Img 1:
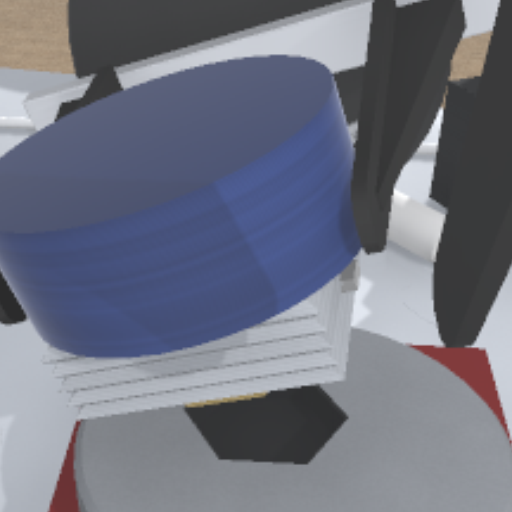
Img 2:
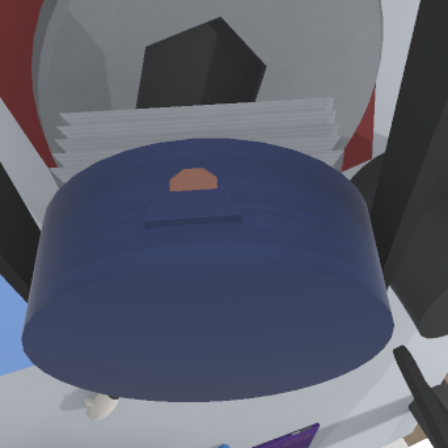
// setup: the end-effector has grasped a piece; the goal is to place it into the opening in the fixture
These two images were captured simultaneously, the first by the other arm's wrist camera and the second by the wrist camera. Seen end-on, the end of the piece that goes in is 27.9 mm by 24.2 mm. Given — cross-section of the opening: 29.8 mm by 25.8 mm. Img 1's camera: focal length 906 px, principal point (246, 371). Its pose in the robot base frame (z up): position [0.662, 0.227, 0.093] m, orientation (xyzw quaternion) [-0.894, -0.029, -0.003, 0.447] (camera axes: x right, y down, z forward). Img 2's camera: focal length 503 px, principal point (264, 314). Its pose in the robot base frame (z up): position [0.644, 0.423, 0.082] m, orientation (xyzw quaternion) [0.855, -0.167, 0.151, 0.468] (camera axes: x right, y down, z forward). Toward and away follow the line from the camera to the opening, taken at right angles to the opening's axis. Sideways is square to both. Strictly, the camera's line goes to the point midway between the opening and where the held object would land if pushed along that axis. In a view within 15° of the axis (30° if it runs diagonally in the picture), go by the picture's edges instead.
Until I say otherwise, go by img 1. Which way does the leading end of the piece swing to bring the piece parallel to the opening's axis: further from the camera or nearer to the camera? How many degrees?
Nearer, 1°

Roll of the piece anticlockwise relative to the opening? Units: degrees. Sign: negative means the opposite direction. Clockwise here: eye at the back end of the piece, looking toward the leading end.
-7

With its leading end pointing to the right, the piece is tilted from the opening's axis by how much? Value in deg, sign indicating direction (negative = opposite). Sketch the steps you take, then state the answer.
Leading end at (237, 357)
30 mm back along its center line: (173, 209)
If it were straight, that would be at (242, 198)
The difference has a component of 69.0 px to the left
At about 6.51 px/mm, that's 69.0 / 6.51 = 10.6 mm
Its back end leans asin(10.6 / 30) = 21° that way, so its leading end points to the right
Answer: +21

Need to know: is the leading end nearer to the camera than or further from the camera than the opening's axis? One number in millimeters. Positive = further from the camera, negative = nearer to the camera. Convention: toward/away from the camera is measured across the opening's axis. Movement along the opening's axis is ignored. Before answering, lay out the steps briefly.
Img 1: leading end at (237, 357), opening at (265, 412)
Img 2: leading end at (208, 162), opening at (201, 93)
Let g be the gap along the axis, d the offset away from img 1's camera, and s the offset to the right in img 1
s ≈ -5.5 mm
In img 1 it looks 9.3 mm out along the axis: 0.77 g + 0.63 d + 0.01 s = 9.3
In img 2 it looks 11.0 mm out along the axis: 0.58 g - 0.79 d + 0.21 s = 11.0
Solving: g = 15.5 mm, d = -4.0 mm
Answer: -4.0

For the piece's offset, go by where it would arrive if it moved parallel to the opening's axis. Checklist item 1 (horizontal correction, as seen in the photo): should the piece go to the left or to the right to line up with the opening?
Right

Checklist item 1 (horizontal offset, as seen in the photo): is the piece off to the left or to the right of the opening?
Left

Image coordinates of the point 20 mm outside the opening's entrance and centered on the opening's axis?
(270, 323)

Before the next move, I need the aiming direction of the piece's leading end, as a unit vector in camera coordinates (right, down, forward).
[0.32, 0.75, 0.58]

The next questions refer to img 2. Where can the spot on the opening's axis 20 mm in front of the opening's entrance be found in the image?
(237, 148)

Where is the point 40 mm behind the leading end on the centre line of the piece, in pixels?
(213, 337)

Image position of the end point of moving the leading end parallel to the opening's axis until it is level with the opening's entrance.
(183, 120)

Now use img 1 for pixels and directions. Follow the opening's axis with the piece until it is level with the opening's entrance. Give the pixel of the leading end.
(235, 425)

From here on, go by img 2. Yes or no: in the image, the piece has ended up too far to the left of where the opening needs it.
Yes

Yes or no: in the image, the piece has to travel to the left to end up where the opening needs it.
No
